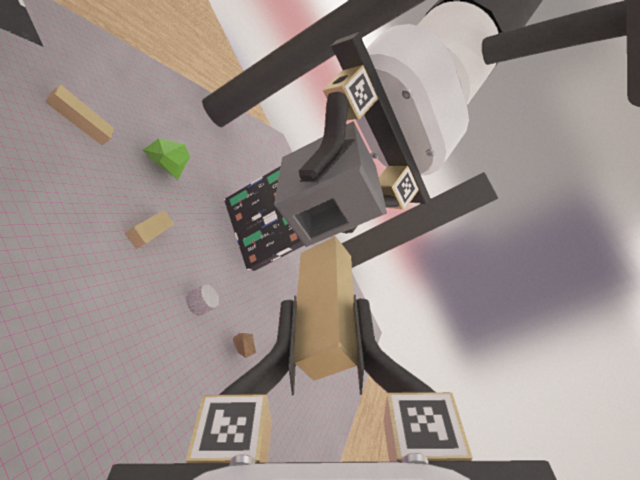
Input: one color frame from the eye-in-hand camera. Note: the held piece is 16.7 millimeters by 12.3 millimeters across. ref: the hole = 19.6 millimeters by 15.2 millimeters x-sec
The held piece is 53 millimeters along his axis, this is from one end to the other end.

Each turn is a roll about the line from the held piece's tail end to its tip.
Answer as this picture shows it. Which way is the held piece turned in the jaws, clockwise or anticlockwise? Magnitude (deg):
Anticlockwise, 31 deg
